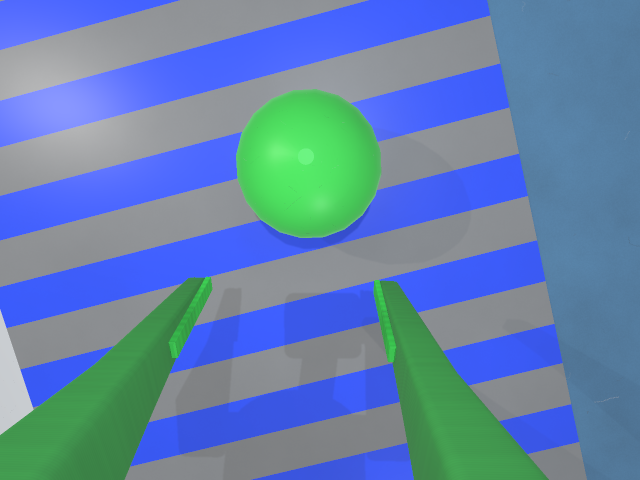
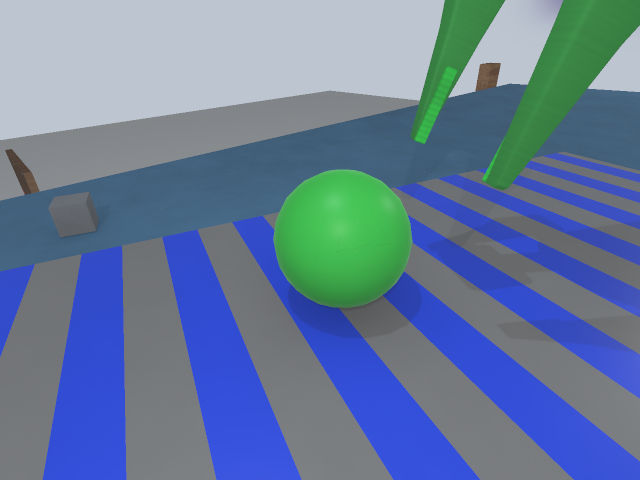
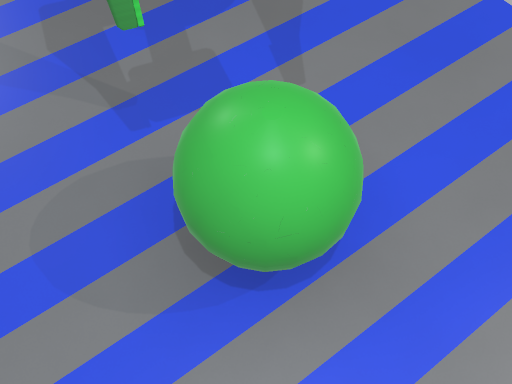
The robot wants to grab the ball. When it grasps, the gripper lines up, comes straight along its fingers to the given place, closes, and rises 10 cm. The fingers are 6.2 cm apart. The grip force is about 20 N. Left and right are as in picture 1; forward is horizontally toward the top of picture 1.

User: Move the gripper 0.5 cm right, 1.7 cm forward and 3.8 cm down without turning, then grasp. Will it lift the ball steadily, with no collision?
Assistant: No.

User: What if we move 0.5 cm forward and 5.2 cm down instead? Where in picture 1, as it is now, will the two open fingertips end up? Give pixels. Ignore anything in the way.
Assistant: [241, 253] and [360, 255]

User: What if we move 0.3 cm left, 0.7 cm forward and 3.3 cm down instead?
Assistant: [226, 255] and [358, 257]

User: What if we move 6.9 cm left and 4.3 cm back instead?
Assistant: [41, 390] and [197, 393]

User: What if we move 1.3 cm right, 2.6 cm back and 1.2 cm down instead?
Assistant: [252, 339] and [399, 342]
